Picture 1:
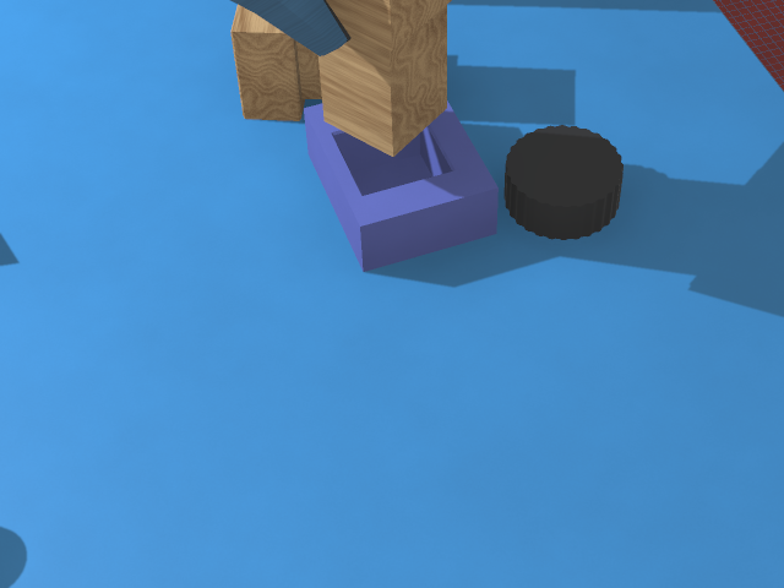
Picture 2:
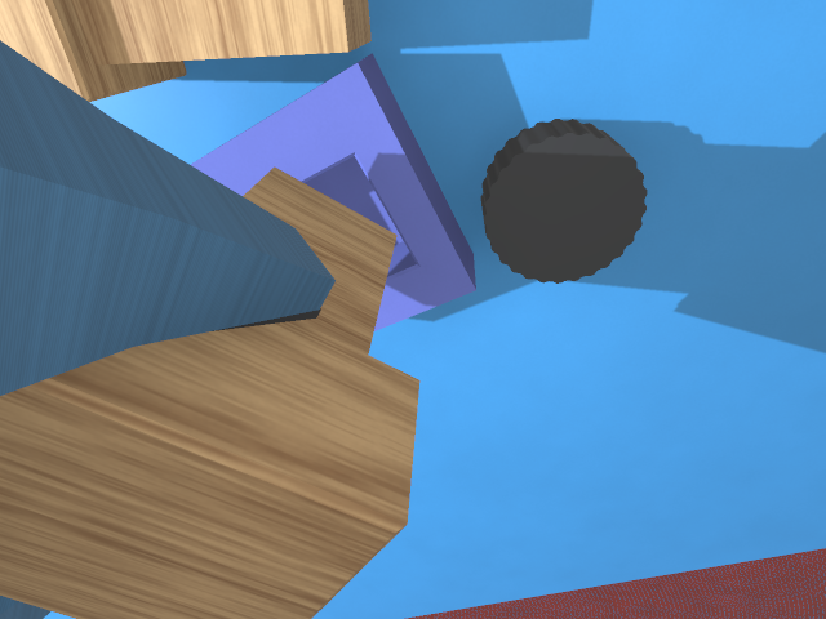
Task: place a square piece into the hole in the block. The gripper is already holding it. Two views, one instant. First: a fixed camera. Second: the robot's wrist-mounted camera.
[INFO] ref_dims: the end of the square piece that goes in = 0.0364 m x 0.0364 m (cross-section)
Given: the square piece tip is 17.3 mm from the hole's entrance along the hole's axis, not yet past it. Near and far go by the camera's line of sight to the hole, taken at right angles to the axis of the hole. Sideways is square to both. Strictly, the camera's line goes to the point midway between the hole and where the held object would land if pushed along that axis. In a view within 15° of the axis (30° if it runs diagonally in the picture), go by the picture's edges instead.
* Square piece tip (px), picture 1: (385, 114)
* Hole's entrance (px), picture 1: (392, 151)
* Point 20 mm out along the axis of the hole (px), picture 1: (390, 115)
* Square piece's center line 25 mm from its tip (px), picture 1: (383, 68)
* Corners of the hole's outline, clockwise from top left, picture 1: (333, 133), (419, 110), (452, 169), (363, 194)
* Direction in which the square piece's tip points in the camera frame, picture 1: [0.03, 0.65, 0.76]
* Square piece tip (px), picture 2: (311, 254)
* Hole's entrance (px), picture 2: (334, 240)
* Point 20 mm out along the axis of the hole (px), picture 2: (319, 269)
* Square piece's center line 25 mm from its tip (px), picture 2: (285, 299)
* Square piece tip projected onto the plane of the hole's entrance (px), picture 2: (324, 229)
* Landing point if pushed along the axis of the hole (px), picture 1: (387, 145)
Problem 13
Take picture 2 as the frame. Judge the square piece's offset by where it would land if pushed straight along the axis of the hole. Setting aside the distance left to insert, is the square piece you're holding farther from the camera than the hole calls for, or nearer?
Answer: Nearer
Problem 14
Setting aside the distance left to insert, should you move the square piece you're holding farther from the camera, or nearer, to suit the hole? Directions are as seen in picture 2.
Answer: Farther
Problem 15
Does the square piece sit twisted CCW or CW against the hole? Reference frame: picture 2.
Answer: It sits twisted 32° CCW.
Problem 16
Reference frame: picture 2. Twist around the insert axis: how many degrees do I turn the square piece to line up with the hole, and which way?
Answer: 32°, clockwise
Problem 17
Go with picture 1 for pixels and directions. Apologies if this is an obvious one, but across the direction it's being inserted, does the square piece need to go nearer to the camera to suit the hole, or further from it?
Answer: nearer
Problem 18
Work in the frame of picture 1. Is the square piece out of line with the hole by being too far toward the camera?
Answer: No
